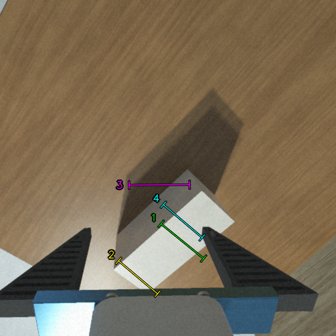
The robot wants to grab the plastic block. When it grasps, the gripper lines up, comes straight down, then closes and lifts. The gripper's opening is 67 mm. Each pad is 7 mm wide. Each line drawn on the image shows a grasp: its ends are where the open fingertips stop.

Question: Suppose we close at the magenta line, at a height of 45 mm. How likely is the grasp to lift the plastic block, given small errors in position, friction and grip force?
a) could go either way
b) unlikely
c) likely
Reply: b
